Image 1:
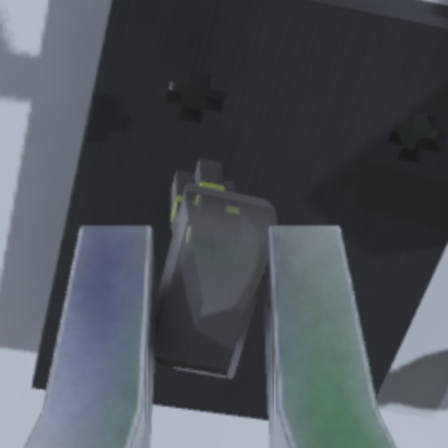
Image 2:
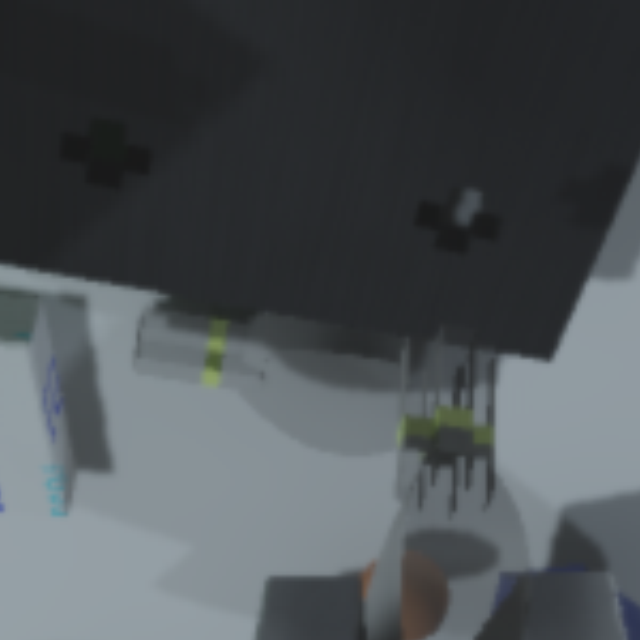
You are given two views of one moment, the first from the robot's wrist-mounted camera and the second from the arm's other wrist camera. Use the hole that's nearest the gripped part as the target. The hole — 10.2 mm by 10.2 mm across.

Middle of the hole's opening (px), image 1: (196, 97)
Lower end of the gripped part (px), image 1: (202, 185)
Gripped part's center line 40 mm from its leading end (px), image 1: (213, 315)
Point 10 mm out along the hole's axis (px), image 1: (198, 128)
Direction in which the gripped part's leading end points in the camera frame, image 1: [-0.04, -0.41, 0.91]
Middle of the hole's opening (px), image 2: (459, 221)
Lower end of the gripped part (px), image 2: (449, 347)
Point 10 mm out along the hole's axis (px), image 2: (456, 283)
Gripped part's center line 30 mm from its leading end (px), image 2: (440, 610)
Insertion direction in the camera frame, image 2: [0.04, -0.82, 0.57]
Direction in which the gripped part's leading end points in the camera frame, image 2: [0.03, -0.92, 0.40]
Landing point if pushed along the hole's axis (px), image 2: (456, 201)
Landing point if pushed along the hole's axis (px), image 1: (198, 112)
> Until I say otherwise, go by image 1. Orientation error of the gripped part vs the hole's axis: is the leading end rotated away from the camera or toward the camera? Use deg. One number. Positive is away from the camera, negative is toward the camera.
11
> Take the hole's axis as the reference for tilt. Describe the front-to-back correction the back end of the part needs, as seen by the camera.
Leaning away from the camera
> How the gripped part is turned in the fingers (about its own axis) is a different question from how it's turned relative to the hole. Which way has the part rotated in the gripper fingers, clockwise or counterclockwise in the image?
Clockwise
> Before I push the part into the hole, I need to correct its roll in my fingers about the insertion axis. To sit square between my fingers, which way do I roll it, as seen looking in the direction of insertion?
Counterclockwise
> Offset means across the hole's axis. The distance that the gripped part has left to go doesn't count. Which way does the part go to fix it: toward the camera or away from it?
Toward the camera, 3.1 mm.
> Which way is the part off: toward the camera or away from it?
Away from the camera, 3.1 mm.
